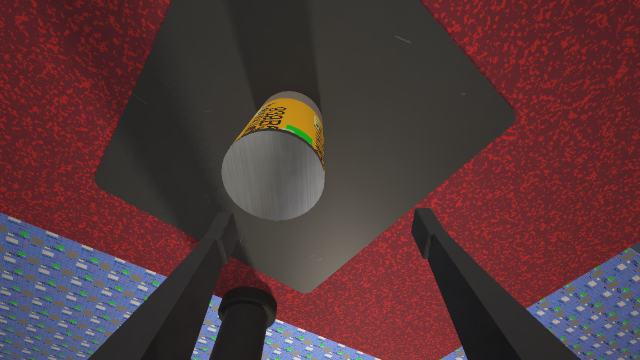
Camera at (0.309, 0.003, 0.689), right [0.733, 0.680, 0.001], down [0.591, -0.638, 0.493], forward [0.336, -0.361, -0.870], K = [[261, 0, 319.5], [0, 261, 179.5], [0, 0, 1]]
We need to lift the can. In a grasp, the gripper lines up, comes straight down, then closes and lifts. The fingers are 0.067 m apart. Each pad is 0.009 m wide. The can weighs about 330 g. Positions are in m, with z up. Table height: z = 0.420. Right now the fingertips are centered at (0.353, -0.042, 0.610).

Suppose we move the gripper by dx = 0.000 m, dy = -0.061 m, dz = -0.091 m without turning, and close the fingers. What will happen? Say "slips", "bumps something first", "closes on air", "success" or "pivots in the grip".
bumps something first
